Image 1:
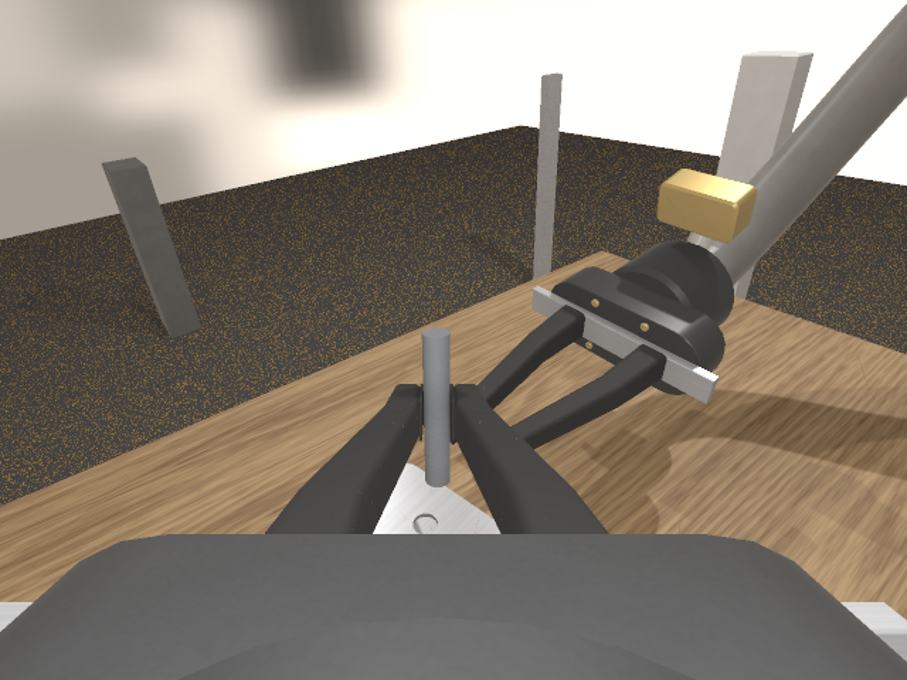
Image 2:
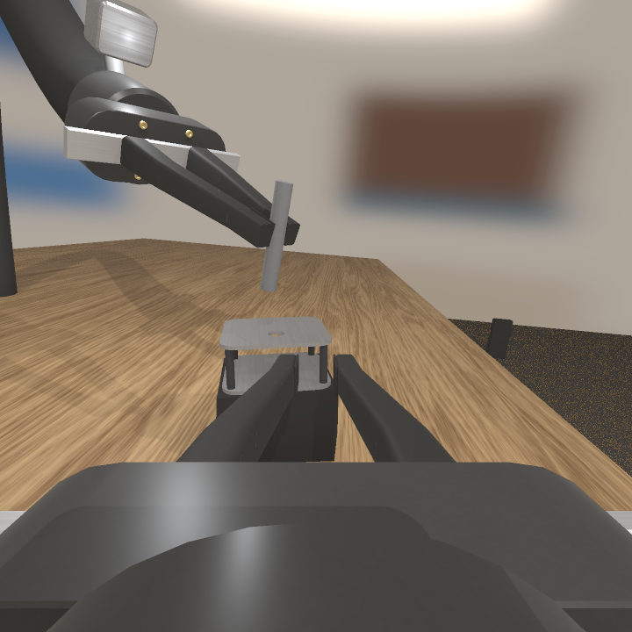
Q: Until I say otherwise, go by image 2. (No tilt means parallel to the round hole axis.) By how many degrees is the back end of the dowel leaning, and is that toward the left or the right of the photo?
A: 10°, toward the right.
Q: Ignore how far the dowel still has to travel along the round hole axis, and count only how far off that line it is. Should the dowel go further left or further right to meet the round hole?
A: right
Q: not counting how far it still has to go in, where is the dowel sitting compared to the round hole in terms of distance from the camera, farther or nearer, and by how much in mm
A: nearer, 3 mm
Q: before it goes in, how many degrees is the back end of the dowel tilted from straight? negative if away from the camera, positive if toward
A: +9°
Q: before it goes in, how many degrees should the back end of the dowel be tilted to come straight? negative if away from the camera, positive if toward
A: -9°
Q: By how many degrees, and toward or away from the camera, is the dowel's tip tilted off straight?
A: 9 degrees, away from the camera.
